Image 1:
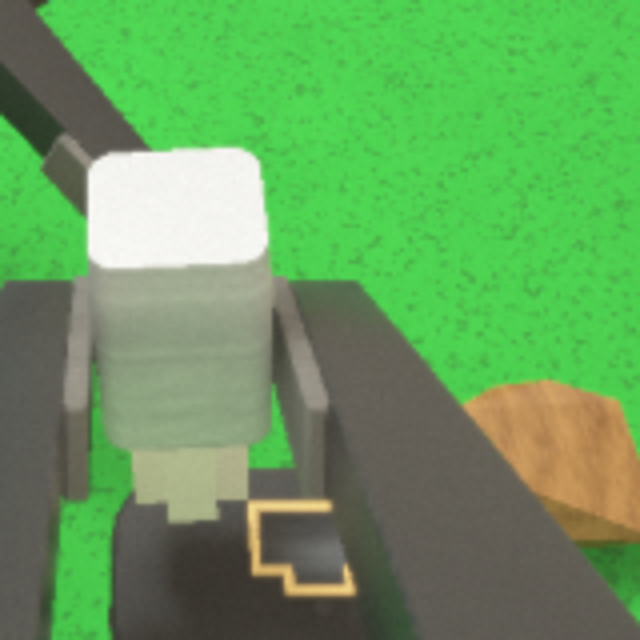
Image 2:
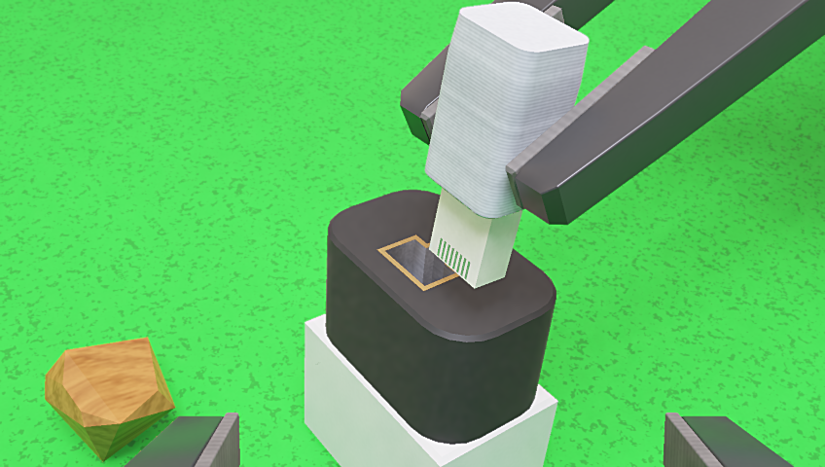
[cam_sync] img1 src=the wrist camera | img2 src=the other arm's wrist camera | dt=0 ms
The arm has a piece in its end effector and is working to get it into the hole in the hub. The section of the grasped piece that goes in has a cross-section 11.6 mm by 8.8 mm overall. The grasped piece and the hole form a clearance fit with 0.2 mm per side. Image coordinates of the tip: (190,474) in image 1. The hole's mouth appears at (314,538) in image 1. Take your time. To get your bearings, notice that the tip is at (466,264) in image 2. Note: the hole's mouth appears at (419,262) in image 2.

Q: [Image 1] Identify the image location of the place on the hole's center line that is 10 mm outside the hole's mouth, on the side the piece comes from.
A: (319,479)
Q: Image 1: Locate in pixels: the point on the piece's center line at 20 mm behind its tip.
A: (184,357)
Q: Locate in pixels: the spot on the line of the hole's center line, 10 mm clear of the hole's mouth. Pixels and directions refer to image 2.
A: (424,216)
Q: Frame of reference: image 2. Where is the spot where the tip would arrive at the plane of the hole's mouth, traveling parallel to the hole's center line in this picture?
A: (460,305)
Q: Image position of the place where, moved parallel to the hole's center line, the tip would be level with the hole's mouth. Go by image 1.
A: (190,526)
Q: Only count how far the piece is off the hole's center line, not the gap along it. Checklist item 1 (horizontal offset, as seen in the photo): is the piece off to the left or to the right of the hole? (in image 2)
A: Right
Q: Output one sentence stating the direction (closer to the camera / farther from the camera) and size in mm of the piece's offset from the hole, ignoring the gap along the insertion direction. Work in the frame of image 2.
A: The piece is 10.9 mm closer to the camera.
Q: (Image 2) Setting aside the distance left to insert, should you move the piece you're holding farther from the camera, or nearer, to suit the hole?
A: Farther
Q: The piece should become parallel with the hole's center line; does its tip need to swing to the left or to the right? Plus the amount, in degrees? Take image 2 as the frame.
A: 5° right
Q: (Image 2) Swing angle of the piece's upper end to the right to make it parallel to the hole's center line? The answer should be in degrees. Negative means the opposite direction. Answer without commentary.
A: -5
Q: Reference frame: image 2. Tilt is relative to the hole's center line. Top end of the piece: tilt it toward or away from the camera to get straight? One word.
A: toward
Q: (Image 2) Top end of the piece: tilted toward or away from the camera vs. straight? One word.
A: away
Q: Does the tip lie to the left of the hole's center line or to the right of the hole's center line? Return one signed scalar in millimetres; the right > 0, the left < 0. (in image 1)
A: -13.5
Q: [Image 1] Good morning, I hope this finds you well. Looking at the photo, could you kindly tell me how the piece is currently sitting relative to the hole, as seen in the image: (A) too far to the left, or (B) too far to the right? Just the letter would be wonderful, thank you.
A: A
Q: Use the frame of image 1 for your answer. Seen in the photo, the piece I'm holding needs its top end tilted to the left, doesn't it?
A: No
